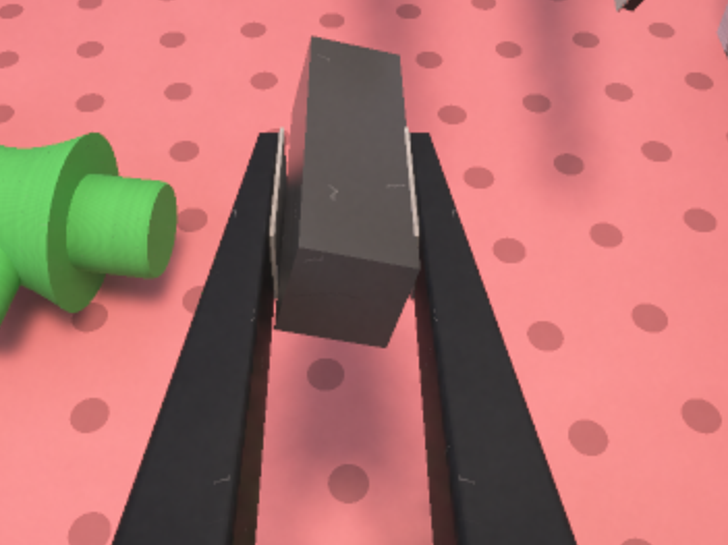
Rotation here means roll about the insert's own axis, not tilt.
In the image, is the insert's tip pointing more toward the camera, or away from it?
Away
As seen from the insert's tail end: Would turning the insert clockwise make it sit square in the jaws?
No
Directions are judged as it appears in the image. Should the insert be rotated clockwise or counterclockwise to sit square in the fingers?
Counterclockwise
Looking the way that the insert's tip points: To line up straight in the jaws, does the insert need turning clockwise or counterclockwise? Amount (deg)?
Counterclockwise, 14 degrees
